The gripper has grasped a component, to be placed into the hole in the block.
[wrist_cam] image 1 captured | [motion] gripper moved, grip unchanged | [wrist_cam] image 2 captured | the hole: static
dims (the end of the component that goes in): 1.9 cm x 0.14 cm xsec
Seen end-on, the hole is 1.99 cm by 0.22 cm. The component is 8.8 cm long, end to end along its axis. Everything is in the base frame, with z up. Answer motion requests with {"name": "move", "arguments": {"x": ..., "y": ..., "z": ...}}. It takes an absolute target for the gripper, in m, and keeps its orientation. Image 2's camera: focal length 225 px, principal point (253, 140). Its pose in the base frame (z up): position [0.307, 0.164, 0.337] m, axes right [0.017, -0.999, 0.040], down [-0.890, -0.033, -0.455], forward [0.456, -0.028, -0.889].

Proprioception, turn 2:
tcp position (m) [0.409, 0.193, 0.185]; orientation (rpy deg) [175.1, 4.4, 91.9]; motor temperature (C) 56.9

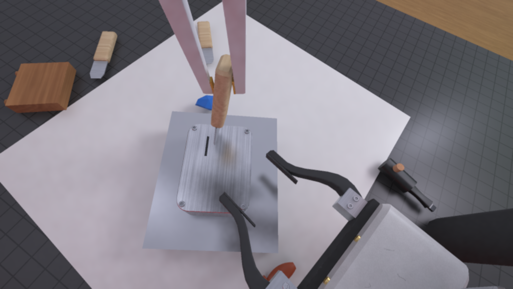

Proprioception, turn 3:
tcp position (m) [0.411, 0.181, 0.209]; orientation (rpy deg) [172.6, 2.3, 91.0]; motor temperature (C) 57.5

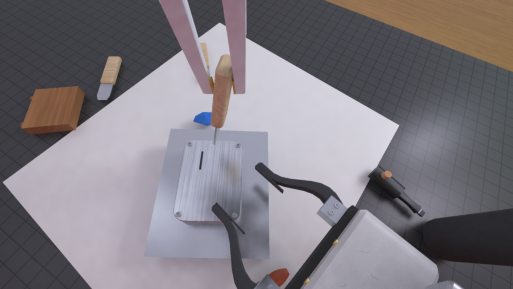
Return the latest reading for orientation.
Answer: [172.6, 2.3, 91.0]
